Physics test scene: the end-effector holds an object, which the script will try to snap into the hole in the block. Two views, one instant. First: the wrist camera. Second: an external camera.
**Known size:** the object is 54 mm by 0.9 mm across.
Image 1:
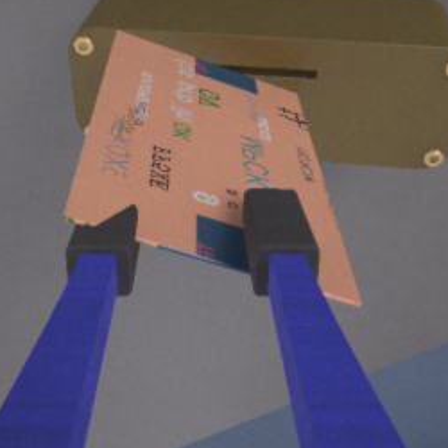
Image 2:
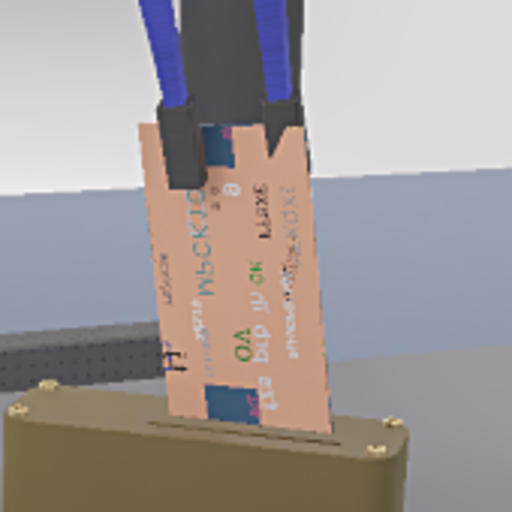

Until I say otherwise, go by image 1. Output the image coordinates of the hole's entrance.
[219, 69]

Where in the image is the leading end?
[208, 63]

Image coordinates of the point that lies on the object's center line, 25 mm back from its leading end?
[210, 103]

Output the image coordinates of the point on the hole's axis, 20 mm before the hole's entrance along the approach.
[211, 104]

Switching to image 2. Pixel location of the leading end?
[249, 423]

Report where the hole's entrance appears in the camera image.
[242, 433]

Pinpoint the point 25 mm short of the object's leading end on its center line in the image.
[241, 339]

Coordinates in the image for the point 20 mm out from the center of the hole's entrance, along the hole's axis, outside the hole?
[246, 365]

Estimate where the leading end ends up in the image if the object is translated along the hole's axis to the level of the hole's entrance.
[248, 437]

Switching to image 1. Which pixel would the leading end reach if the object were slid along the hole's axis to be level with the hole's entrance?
[210, 57]

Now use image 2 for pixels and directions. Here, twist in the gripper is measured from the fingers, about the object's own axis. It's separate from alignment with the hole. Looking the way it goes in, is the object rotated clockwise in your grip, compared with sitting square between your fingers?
Yes

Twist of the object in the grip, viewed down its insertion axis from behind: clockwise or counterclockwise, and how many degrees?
Clockwise 21°

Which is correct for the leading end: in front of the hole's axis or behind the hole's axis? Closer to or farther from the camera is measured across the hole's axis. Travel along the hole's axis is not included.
in front

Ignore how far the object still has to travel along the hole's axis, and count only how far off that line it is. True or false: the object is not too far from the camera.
True

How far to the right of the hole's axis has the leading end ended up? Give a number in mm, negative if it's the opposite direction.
1.8

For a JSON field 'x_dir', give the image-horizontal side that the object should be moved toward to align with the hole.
left

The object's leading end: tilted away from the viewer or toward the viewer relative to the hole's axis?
away

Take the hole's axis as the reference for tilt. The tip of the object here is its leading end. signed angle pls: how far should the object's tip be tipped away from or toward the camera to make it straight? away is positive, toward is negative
-3°

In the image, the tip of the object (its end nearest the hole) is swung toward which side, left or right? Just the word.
right

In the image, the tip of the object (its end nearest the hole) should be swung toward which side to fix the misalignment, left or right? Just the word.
left

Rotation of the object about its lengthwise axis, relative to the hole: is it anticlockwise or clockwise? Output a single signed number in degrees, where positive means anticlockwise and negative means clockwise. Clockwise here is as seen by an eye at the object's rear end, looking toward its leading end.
-21

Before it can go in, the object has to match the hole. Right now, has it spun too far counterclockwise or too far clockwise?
clockwise

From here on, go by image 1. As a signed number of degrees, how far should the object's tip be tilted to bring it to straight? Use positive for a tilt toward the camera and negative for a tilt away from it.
+6°

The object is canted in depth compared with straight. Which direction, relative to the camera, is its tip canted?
Away from the camera

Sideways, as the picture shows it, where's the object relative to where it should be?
Too far left

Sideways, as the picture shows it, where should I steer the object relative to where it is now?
Further right

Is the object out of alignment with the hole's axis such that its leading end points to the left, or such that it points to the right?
left

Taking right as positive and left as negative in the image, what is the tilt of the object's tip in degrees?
-7°
